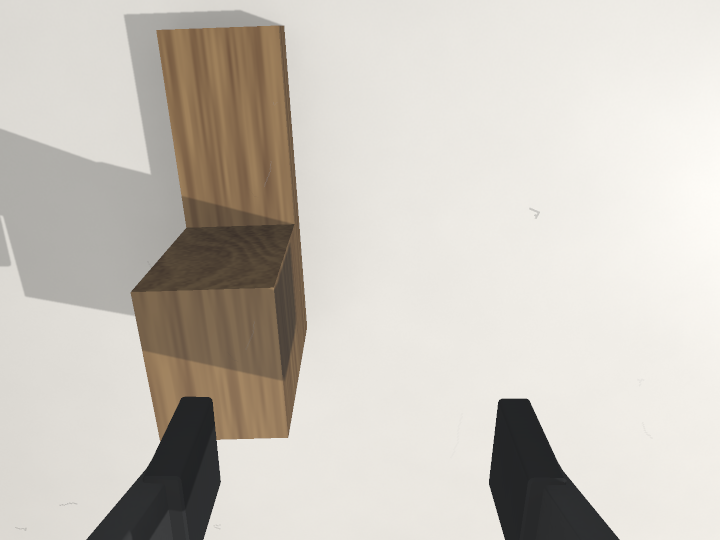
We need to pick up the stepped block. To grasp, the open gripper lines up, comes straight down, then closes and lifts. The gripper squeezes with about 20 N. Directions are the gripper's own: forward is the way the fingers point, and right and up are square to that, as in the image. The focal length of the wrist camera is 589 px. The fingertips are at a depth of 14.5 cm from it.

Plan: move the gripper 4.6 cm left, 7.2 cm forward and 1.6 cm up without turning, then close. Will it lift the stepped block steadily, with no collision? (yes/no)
yes

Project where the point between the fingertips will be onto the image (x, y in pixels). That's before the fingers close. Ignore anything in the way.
(225, 270)
